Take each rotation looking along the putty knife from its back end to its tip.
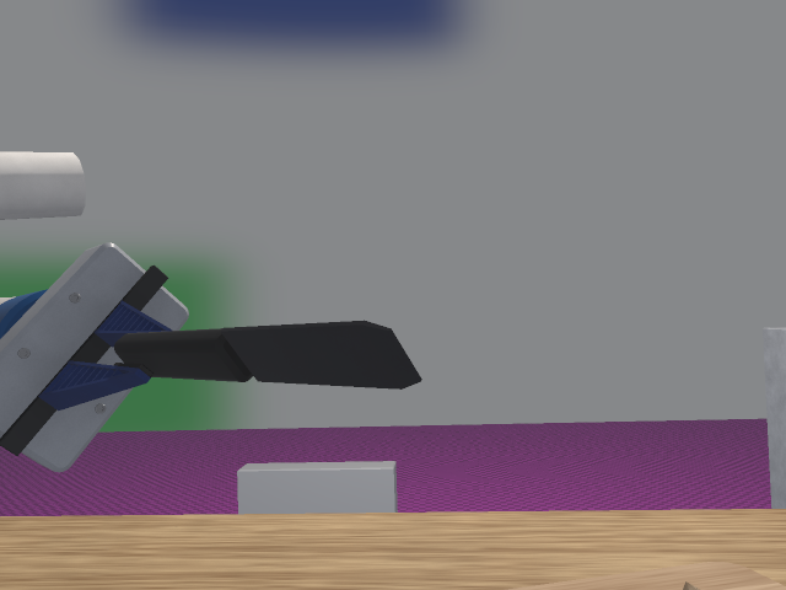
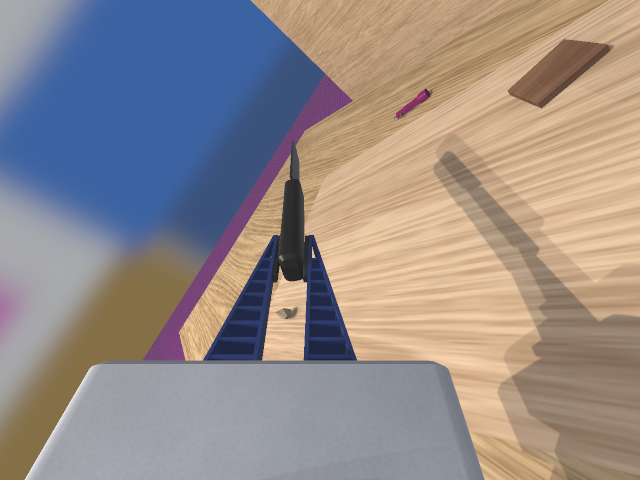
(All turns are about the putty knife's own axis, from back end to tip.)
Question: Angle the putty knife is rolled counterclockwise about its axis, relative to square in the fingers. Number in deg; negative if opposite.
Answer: 11

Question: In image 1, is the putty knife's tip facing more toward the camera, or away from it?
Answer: Toward

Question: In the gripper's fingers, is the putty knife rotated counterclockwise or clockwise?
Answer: Counterclockwise
